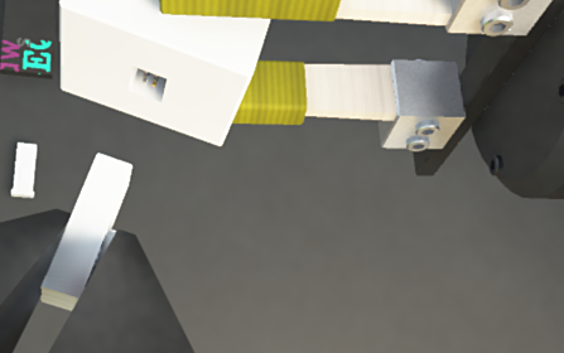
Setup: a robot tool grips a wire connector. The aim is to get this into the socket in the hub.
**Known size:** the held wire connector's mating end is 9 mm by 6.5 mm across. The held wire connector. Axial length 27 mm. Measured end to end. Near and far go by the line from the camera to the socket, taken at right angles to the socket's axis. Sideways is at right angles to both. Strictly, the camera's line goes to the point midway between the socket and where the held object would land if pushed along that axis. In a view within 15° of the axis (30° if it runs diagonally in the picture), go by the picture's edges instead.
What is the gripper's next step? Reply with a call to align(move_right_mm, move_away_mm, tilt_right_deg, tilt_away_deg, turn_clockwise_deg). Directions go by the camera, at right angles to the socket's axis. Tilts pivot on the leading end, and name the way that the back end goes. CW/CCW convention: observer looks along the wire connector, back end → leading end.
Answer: align(0.0, 0.0, 0, 0, 0)
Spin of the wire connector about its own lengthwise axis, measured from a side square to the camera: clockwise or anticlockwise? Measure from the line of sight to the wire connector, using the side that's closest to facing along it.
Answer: anticlockwise
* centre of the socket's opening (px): (147, 84)
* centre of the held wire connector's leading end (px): (113, 168)
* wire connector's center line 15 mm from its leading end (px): (85, 239)
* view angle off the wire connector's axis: 66 deg
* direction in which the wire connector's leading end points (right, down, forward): [0.23, -0.87, 0.44]
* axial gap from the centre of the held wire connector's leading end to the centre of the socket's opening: 19.6 mm
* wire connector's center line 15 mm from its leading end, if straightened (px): (85, 239)
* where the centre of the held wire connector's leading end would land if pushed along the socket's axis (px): (147, 84)
